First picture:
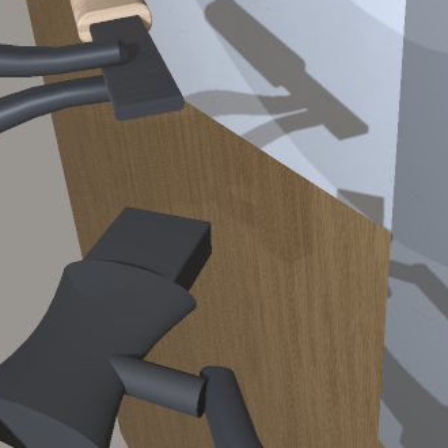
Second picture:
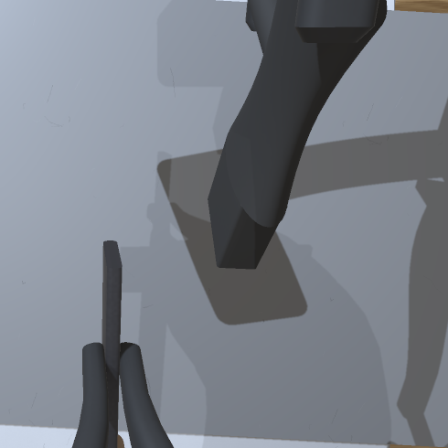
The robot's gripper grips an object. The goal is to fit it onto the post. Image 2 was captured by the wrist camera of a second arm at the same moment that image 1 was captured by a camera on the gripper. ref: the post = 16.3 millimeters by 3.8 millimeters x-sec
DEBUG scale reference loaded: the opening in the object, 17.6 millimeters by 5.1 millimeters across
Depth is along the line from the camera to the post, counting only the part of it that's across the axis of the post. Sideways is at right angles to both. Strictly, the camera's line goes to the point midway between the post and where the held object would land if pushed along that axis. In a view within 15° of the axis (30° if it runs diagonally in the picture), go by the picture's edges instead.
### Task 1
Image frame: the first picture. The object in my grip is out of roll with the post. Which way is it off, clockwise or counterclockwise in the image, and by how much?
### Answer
Clockwise, by 4°.
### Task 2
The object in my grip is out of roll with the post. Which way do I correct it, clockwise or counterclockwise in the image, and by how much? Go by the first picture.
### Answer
Counterclockwise, by 4°.
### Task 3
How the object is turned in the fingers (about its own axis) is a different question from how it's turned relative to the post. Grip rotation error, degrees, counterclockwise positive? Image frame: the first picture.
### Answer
+8°
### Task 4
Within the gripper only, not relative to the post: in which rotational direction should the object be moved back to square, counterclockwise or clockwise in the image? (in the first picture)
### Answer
Clockwise
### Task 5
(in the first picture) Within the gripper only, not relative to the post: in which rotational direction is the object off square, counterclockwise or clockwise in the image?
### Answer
Counterclockwise
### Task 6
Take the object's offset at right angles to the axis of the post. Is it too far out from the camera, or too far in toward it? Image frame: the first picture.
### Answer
Too far out from the camera, 29.3 mm.
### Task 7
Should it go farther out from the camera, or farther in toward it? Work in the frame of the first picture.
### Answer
Farther in toward the camera, 29.3 mm.
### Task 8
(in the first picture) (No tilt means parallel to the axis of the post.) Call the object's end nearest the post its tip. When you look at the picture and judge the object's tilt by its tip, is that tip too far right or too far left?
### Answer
The tip is too far right.
